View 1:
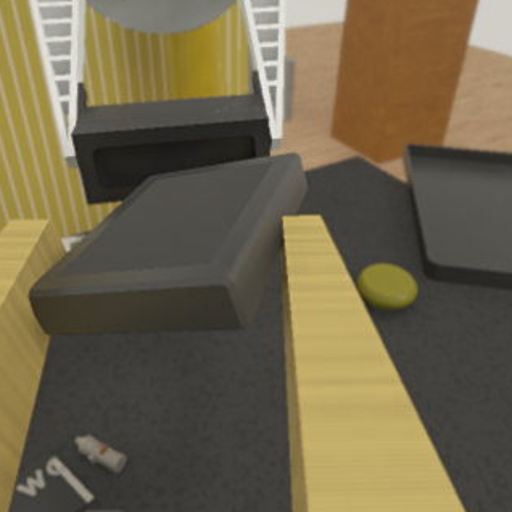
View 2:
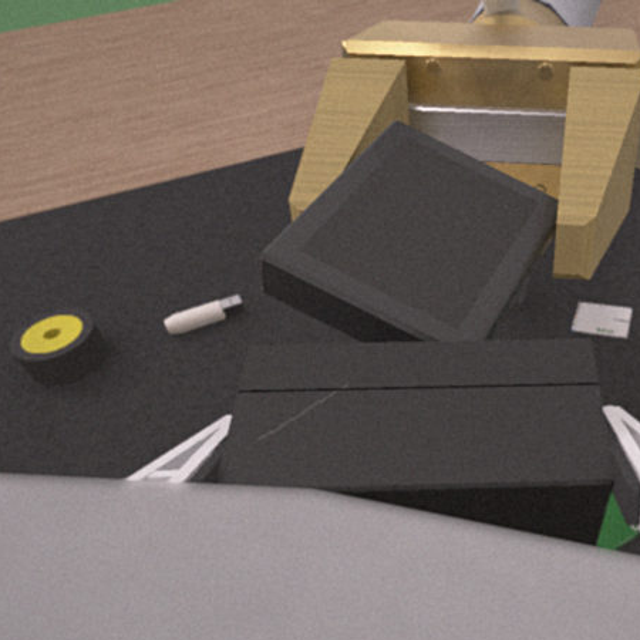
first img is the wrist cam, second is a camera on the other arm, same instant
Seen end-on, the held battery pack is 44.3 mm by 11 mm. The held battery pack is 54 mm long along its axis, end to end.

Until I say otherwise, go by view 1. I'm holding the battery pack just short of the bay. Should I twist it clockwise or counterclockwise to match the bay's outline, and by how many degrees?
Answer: Clockwise, 14 degrees.
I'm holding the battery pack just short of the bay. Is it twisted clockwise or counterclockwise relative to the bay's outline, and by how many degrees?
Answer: Counterclockwise, 14 degrees.
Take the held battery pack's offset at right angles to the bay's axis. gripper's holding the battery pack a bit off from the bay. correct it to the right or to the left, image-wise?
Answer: to the left
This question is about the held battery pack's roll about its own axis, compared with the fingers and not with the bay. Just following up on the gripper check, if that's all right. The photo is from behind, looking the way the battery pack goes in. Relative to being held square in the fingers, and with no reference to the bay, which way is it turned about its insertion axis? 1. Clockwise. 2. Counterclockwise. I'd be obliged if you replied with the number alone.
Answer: 2
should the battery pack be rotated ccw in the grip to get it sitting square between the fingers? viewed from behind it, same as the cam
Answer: no
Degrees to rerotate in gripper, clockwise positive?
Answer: +16°
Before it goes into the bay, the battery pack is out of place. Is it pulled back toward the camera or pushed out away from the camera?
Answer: Pushed out
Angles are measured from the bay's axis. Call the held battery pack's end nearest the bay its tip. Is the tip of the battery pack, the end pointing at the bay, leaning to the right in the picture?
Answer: Yes
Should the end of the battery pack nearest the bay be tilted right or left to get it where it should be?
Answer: left
